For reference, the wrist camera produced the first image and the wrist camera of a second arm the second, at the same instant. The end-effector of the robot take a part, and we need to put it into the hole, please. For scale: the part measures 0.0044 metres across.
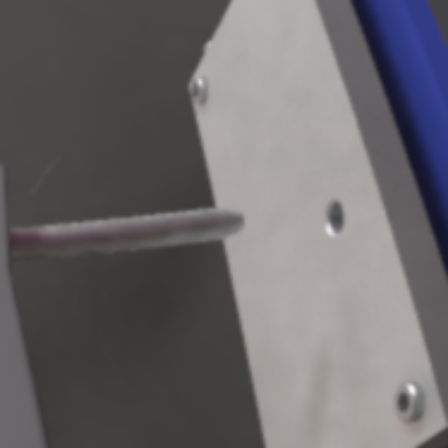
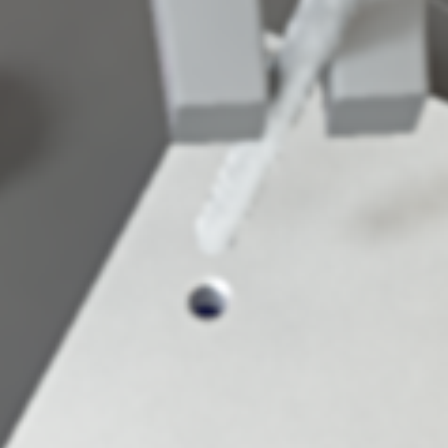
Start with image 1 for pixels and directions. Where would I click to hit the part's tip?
[241, 220]
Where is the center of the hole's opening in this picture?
[334, 218]
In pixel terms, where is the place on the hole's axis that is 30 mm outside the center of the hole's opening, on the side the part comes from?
[135, 222]
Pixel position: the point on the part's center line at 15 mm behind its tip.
[134, 233]
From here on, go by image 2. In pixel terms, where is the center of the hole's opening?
[208, 300]
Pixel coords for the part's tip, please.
[211, 243]
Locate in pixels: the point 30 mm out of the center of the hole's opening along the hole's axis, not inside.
[216, 174]
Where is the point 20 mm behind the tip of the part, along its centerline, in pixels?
[250, 162]
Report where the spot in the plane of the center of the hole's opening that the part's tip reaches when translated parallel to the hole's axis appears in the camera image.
[207, 300]
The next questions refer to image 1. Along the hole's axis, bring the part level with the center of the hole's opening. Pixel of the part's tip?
[334, 217]
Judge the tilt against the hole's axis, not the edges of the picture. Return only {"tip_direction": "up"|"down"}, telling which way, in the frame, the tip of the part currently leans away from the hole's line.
{"tip_direction": "up"}
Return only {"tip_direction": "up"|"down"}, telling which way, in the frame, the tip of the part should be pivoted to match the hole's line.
{"tip_direction": "down"}
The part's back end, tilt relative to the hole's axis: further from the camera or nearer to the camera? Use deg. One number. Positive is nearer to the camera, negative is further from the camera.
-8
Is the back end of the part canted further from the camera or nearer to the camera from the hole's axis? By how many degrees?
8 deg further
